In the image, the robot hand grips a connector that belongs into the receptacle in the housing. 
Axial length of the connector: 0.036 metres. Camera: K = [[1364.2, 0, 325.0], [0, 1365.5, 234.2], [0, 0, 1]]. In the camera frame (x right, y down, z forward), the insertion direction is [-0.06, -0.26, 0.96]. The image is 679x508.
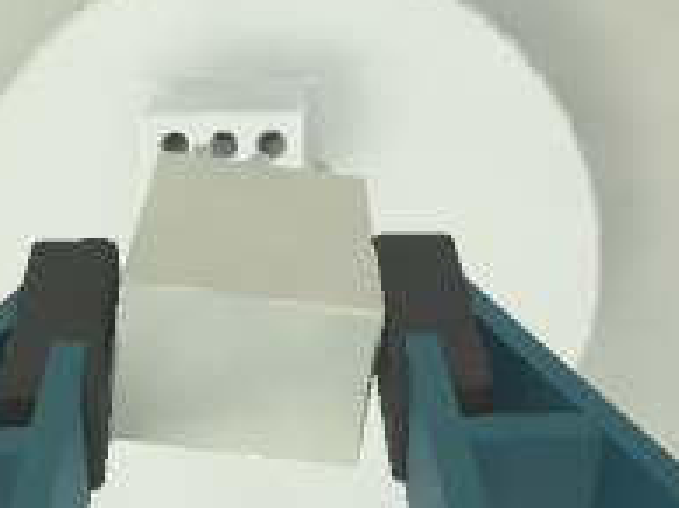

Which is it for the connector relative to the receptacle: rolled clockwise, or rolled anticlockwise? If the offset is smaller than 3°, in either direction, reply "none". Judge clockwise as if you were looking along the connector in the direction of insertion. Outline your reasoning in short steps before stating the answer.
Across its tip, its midline runs from [190, 181] to [322, 199]
Matched to the receptacle, that would run from [189, 190] to [323, 190]
So it's rolled about 8° clockwise
So: Clockwise
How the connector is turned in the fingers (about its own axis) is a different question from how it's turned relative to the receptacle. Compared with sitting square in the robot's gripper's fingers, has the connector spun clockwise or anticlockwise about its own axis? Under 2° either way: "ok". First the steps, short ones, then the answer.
Across its tip, its midline runs from [190, 181] to [322, 199]
Square in the fingers, that would run from [189, 190] to [323, 190]
So it's rolled about 8° clockwise
So: Clockwise
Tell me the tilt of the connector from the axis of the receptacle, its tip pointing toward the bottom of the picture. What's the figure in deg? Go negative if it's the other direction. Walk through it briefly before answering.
Tip at [256, 190]
30 mm back along its center line: [245, 339]
If it were straight, that would be at [262, 294]
The difference has a component of 45.9 px toward the bottom of the picture
At about 14.49 px/mm, that's 45.9 / 14.49 = 3.2 mm
Its back end leans asin(3.2 / 30) = 6° that way, so its tip points toward the top of the picture
So: -6
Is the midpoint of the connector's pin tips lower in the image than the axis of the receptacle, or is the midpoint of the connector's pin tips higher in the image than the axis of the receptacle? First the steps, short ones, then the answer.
Tip at [256, 190], receptacle at [224, 168]
Gap along the axis ≈ 26.4 mm
Pushed straight in, it lands at [253, 133]
Its miss has a component of 35.0 px toward the top of the picture
Scale that way ≈ 9.32 px/mm
Offset = 35.0 / 9.32 = 3.8 mm
So: Higher
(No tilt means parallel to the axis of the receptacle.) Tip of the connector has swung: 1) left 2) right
2
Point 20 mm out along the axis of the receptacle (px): [221, 215]
